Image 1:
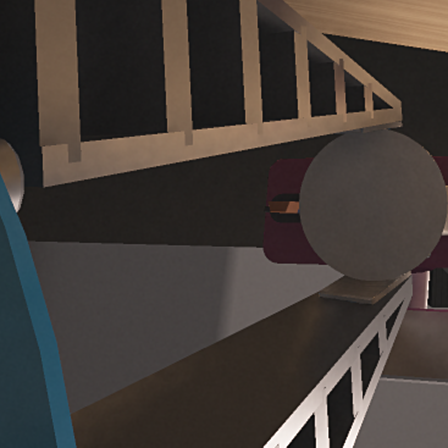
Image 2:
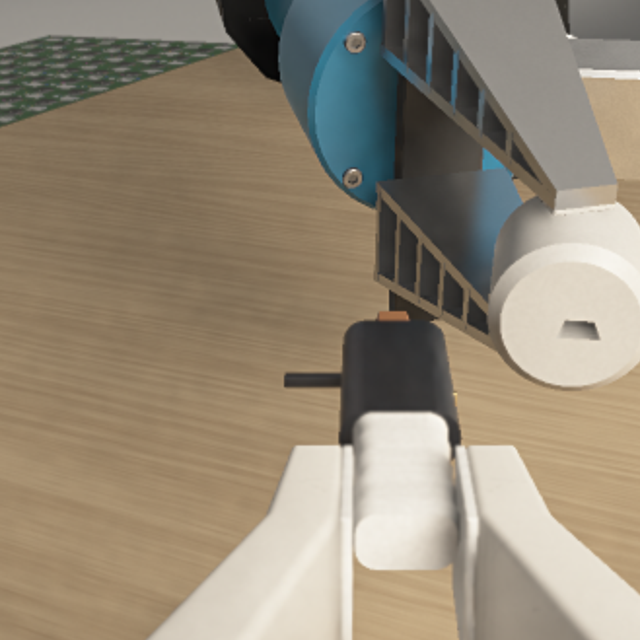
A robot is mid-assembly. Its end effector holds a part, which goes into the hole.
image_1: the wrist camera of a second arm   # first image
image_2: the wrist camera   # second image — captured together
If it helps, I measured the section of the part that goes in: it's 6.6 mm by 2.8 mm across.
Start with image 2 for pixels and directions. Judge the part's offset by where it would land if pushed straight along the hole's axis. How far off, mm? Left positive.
31.1 mm

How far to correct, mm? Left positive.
-31.1 mm

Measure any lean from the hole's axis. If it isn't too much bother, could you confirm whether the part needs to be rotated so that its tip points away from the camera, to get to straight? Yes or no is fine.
No

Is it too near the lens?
Yes

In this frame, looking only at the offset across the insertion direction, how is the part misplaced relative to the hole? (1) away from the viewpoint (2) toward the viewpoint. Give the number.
2

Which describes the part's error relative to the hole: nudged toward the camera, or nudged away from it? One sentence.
It's nudged toward the camera.

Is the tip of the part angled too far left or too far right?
Too far left
